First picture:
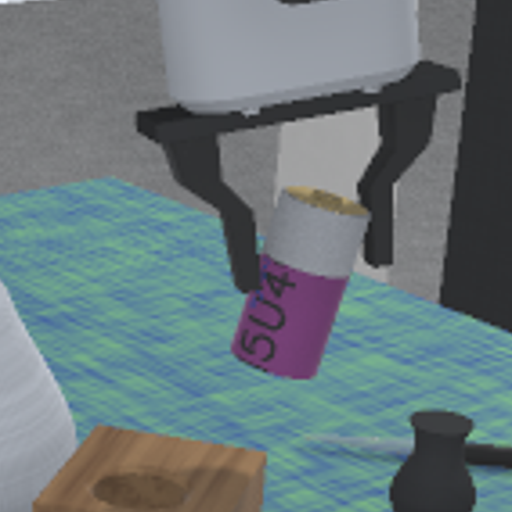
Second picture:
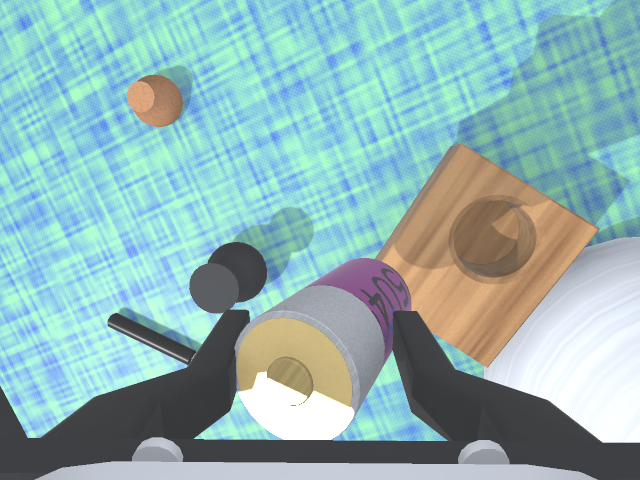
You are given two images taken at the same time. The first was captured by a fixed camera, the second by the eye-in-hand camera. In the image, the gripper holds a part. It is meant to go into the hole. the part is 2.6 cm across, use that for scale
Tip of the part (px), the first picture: (272, 362)
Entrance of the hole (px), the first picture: (139, 486)
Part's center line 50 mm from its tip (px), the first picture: (326, 199)
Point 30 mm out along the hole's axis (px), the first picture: (146, 389)
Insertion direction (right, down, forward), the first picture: [-0.03, 0.92, 0.40]
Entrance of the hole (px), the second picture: (495, 240)
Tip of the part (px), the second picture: (367, 301)
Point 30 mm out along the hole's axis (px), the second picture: (522, 260)
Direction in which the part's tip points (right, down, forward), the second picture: [0.38, -0.15, 0.91]
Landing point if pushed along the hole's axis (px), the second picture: (371, 274)
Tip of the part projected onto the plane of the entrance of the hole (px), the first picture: (264, 459)
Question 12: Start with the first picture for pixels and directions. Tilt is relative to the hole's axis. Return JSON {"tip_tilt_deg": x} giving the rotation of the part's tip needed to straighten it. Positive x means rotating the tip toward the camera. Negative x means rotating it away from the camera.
{"tip_tilt_deg": -4}
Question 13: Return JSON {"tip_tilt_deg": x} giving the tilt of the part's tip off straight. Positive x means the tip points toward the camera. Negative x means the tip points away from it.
{"tip_tilt_deg": 4}
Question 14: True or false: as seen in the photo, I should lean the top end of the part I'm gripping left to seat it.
True
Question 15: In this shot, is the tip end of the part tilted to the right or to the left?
It's tilted to the left.
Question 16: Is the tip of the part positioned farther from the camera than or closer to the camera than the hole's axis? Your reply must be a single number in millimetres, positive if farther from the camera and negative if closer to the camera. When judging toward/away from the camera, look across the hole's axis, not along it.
26.4
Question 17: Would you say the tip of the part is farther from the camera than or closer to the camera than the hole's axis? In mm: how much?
Farther, 26.4 mm
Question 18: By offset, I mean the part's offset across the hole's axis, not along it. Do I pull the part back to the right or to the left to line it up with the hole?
left
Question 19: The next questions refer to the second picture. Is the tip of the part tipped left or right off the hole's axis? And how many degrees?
Right, 13 deg
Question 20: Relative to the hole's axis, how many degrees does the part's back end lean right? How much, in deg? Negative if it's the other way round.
-13
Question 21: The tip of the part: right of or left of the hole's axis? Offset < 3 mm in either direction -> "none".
Left
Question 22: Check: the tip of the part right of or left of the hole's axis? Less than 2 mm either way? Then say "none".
Left
